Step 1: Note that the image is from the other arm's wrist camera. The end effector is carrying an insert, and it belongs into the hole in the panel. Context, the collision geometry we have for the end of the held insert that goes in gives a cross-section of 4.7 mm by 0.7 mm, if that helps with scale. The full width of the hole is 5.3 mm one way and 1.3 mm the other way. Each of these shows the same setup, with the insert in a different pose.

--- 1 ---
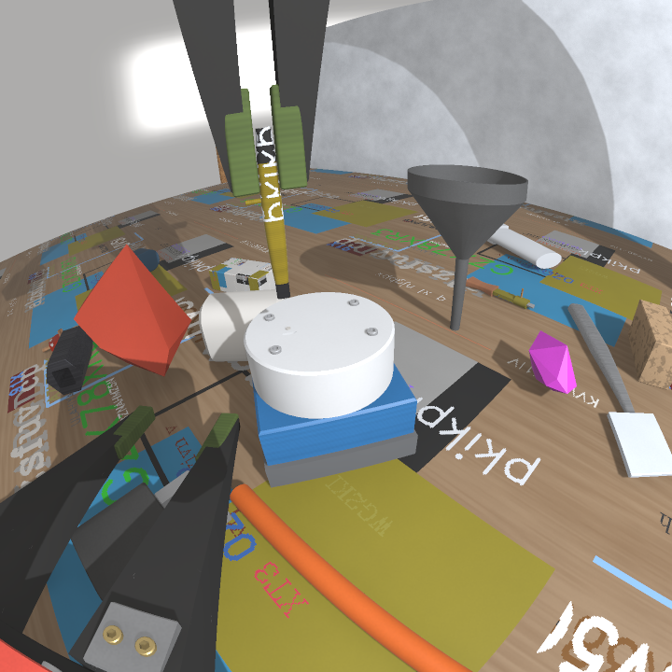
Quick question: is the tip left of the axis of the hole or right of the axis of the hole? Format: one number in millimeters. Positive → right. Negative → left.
0

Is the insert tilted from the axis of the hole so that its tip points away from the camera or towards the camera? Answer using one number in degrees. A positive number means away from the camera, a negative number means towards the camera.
0
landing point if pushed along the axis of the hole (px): (289, 333)

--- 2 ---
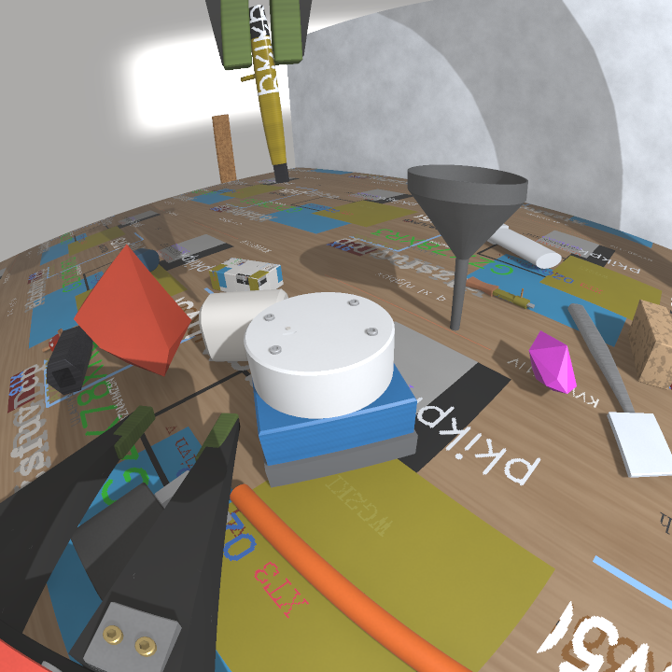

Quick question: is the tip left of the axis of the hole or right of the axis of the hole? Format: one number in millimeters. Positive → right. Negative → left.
4

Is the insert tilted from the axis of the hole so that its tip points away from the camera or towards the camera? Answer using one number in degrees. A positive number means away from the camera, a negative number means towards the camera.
-2
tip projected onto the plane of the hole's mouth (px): (300, 331)

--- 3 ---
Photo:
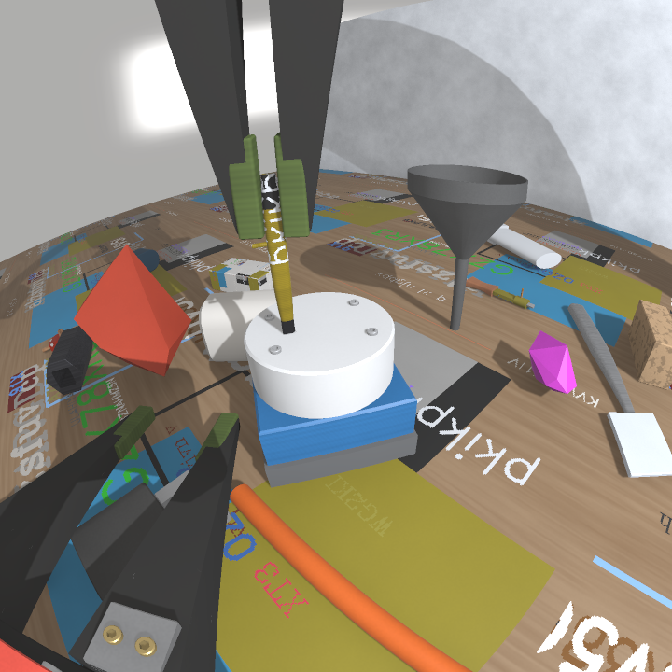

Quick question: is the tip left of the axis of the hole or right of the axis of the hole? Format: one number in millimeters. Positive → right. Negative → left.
0

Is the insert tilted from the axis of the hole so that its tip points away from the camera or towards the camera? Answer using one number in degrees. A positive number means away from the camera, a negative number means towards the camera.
0
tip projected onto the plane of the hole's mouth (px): (289, 333)

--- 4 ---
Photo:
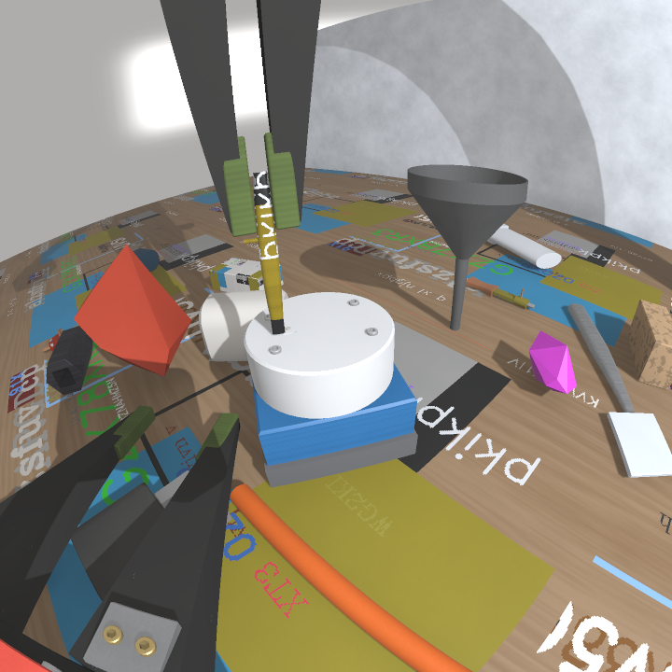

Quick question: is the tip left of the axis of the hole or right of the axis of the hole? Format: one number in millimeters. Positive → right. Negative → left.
-4

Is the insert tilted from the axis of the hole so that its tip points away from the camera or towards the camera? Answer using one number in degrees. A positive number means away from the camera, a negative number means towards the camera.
-10
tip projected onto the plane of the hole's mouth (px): (279, 335)

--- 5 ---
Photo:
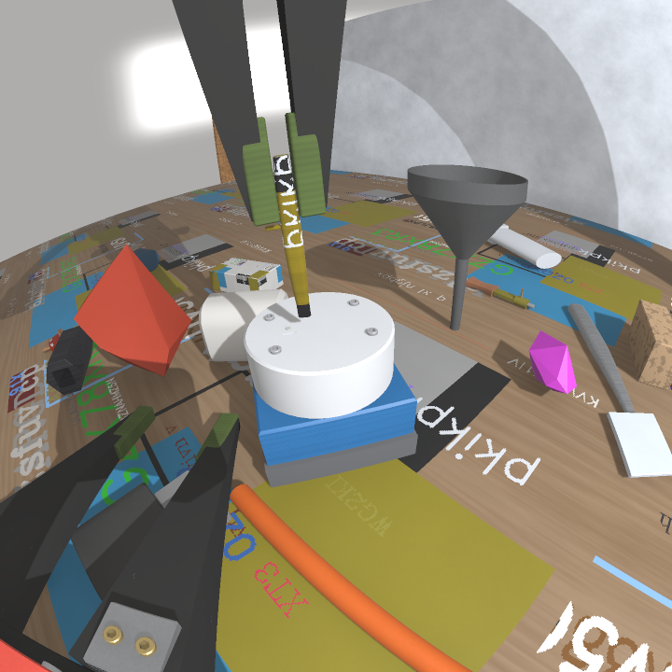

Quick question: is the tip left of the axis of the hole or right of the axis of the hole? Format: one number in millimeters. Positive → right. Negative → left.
6

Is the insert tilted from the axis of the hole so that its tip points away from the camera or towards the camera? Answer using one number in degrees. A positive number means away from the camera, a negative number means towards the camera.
3
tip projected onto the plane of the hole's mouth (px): (306, 329)

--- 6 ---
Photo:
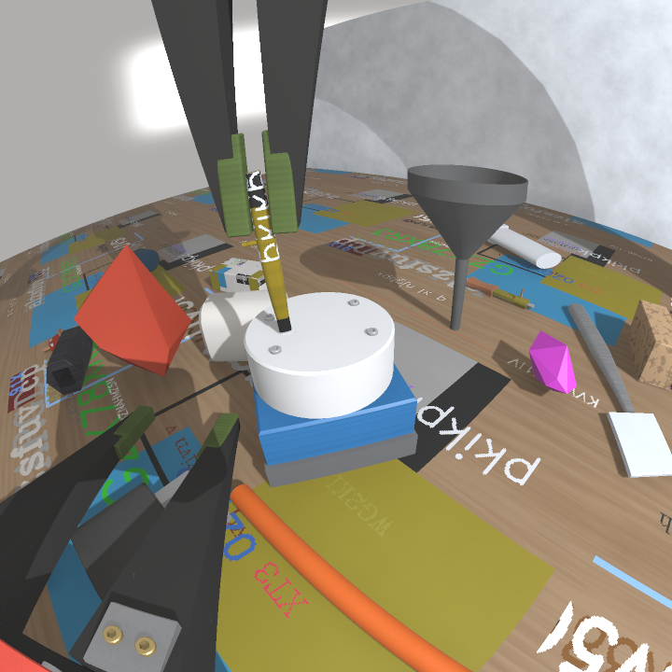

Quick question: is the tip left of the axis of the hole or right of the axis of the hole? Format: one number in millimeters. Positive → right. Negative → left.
-1

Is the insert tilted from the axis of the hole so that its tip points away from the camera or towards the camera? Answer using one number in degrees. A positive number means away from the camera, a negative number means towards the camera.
-1
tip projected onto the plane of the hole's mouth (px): (286, 334)

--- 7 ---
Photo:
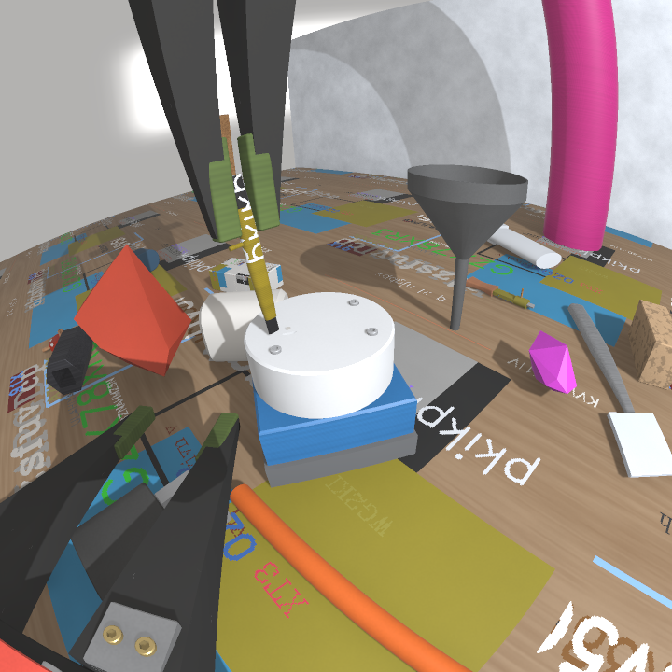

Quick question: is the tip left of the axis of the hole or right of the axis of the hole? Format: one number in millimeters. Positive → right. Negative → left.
-5

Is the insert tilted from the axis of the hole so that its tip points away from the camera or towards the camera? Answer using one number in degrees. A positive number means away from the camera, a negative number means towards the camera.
-5
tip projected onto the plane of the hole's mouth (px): (275, 334)

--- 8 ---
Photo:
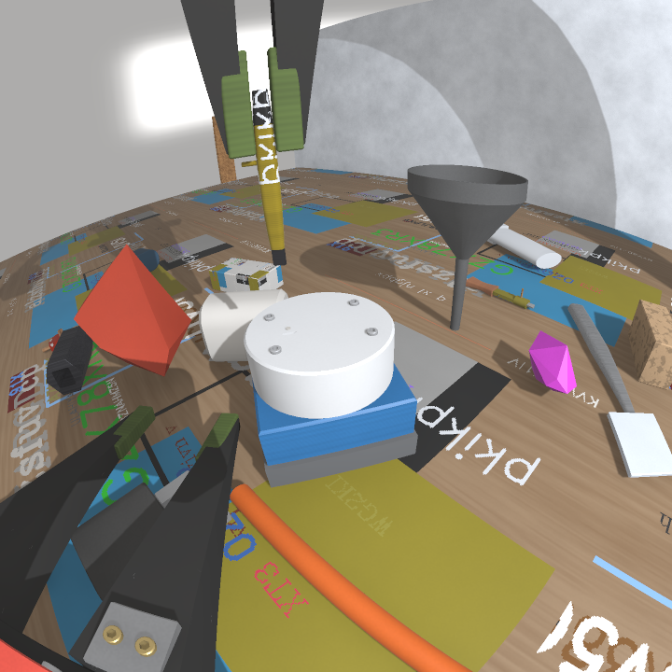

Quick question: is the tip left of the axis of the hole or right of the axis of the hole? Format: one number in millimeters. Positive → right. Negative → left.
0

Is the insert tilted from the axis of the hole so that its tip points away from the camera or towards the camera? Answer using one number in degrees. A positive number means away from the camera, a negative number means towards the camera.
0
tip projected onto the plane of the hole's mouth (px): (289, 331)
